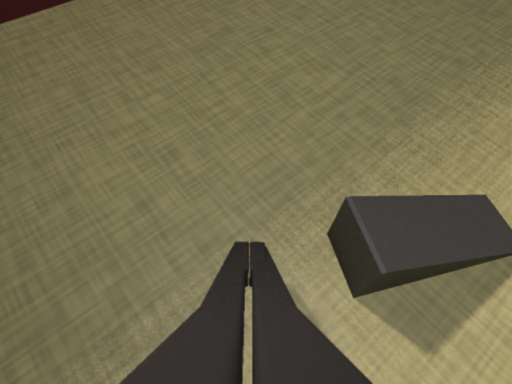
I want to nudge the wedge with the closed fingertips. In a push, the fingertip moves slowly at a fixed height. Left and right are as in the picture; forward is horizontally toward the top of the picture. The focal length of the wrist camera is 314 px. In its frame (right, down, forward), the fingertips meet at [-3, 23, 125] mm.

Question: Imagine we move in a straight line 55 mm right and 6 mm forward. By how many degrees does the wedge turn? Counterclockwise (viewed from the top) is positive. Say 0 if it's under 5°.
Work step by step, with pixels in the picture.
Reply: The push goes from [249, 249] to [382, 237].
In the picture, it goes mostly right.
The center of mass is at [412, 238]. Projected to the push's height, it's at [416, 234].
The push's line passes through the center of mass.
Pushing right, through the center of mass, slides it with almost no turn.
Answer: 0

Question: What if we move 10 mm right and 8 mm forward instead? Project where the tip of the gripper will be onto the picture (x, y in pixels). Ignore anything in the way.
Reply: [273, 232]

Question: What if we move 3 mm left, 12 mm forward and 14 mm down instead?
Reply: [242, 235]
